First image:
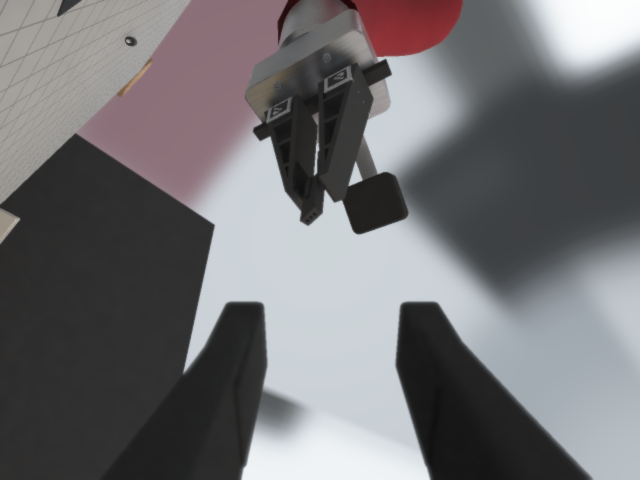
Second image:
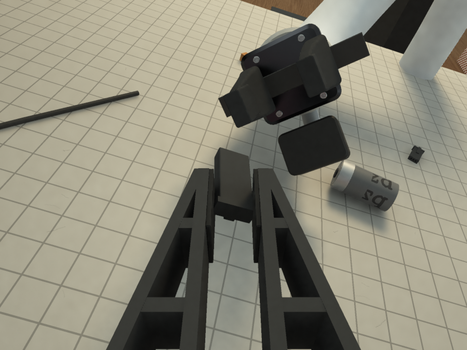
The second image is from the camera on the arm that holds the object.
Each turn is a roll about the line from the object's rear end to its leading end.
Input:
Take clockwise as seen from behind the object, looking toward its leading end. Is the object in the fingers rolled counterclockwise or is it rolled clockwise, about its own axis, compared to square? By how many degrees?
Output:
23 degrees clockwise
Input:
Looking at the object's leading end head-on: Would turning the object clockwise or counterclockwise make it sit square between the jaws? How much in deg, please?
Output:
23 degrees clockwise
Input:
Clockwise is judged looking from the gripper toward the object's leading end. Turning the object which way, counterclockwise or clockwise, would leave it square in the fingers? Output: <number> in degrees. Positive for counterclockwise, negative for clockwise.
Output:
23
